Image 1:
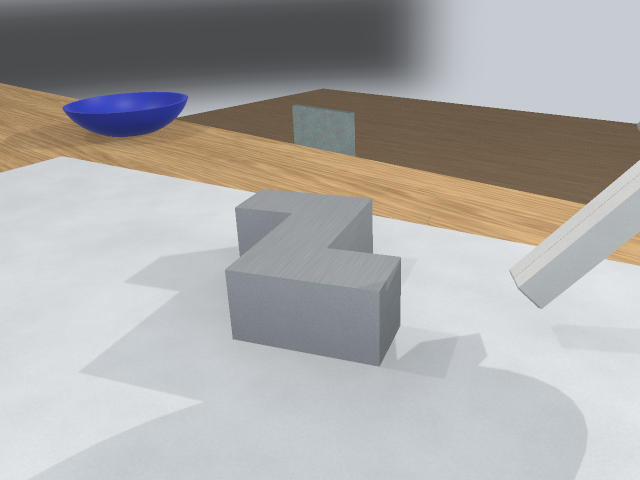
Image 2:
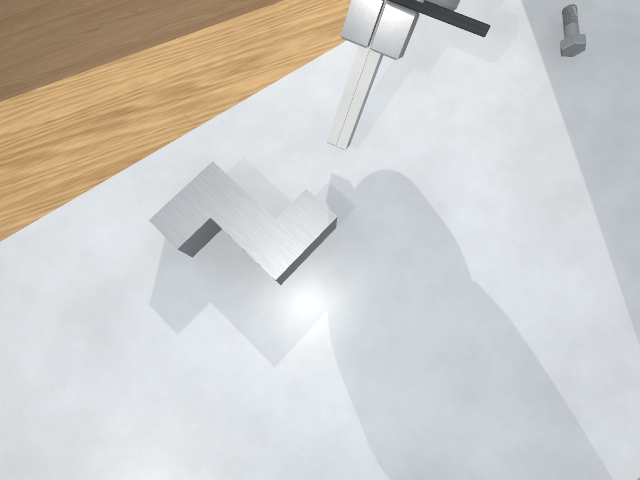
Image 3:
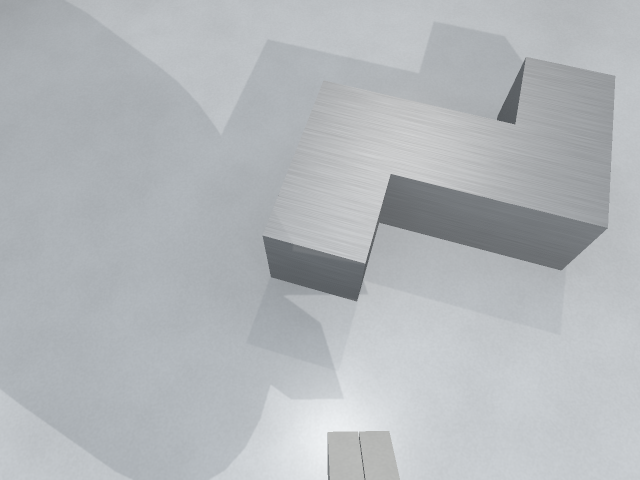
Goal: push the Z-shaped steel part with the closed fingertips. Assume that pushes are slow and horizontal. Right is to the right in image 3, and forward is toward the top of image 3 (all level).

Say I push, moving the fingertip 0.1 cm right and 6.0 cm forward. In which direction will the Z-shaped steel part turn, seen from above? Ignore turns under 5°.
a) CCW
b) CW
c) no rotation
b

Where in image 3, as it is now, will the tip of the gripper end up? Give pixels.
(354, 224)

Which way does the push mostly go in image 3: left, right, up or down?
up
